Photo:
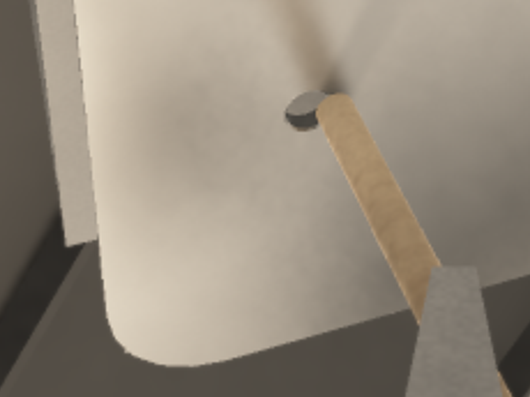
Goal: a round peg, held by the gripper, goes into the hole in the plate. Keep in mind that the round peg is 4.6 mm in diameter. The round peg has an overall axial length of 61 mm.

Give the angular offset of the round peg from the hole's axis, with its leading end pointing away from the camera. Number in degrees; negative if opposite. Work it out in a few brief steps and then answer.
Leading end at (334, 108)
20 mm back along its center line: (397, 231)
If it were straight, that would be at (390, 234)
The difference has a component of 1.2 px away from the camera
At about 6.13 px/mm, that's 1.2 / 6.13 = 0.2 mm
Its tail end leans asin(0.2 / 20) = 1° that way, so its leading end points toward the camera
Answer: -1

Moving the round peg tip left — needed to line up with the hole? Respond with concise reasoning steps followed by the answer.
Leading end at (334, 108), hole at (309, 111)
Gap along the axis ≈ 1.0 mm
Pushed straight in, it lands at (332, 103)
Its miss has a component of 23.7 px right
Scale that way ≈ 8.58 px/mm
Offset = 23.7 / 8.58 = 2.8 mm
Answer: Yes

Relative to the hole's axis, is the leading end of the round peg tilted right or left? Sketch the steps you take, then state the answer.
Leading end at (334, 108)
20 mm back along its center line: (397, 231)
If it were straight, that would be at (390, 234)
The difference has a component of 7.7 px right
At about 9.67 px/mm, that's 7.7 / 9.67 = 0.8 mm
Its tail end leans asin(0.8 / 20) = 2° that way, so its leading end points left
Answer: Left
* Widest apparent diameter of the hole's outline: 48 px
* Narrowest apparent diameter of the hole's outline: 34 px
